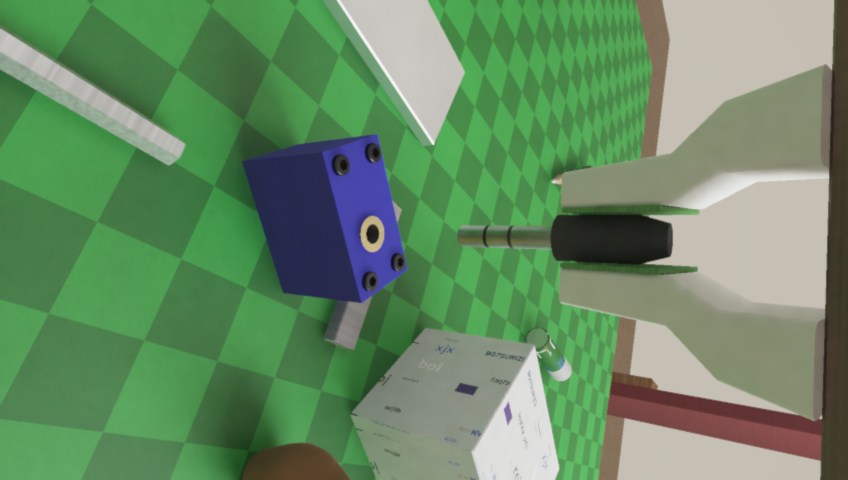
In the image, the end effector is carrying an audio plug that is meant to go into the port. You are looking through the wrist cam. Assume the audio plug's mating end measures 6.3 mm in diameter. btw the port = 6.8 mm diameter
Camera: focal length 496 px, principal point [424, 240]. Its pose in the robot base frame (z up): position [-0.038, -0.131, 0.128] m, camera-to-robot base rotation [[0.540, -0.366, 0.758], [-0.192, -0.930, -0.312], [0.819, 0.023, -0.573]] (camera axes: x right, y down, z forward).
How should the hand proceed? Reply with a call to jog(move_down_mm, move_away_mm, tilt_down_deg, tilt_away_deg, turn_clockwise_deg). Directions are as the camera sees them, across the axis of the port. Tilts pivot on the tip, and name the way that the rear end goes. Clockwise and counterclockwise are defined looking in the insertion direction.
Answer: jog(0.0, 0.0, 0, 0, 0)
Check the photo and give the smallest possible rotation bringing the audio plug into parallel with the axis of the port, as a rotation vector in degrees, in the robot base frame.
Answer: [0, 0, 0]
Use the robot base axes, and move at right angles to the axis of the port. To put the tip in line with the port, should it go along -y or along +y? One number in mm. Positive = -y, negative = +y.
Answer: 0.0
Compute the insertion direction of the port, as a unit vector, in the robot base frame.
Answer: [0.00, 0.00, -1.00]
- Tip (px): [460, 235]
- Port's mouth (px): [372, 234]
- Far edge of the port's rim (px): [379, 234]
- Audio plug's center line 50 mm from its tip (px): [640, 239]
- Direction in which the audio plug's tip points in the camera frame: [-0.82, -0.02, 0.57]
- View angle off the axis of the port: 49 degrees
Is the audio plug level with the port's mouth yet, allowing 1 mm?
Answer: No
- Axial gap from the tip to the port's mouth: 34.6 mm
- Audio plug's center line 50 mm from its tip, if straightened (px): [640, 239]
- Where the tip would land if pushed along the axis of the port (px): [372, 233]
